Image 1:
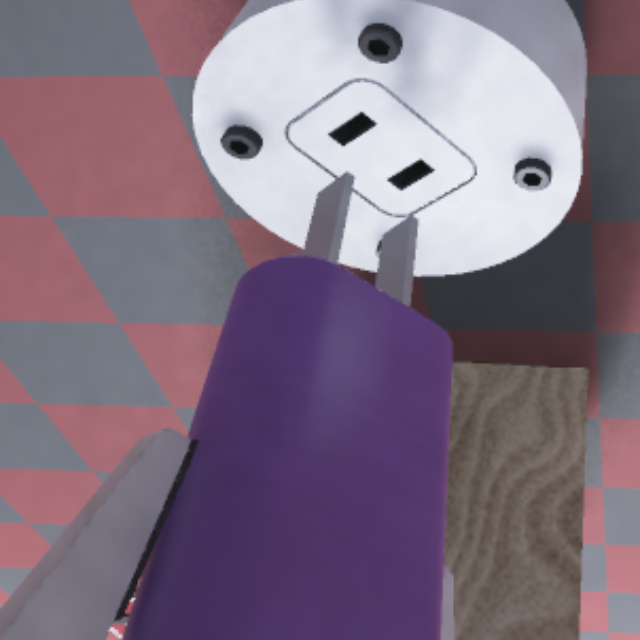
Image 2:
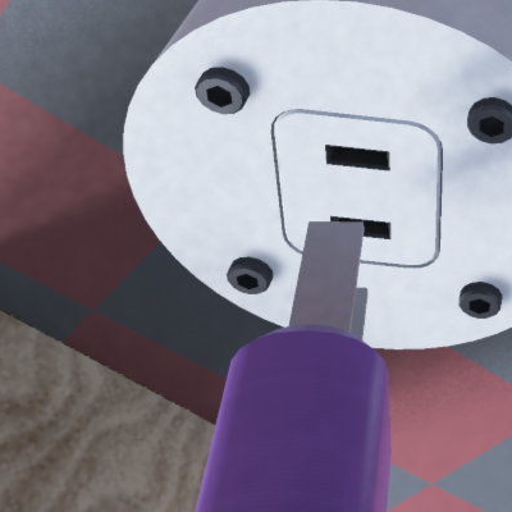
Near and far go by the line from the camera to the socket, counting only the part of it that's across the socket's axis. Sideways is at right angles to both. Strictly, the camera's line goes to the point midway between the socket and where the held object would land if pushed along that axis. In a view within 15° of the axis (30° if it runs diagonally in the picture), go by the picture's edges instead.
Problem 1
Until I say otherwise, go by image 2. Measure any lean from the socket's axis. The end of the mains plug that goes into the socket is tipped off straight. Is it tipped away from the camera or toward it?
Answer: toward
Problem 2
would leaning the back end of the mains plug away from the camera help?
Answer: no
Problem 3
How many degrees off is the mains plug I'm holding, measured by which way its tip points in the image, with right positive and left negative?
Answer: -8°
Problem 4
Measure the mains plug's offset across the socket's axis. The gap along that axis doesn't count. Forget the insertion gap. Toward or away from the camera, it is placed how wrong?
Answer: Too far away from the camera
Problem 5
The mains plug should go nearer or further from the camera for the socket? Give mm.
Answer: Nearer, 0.9 mm.
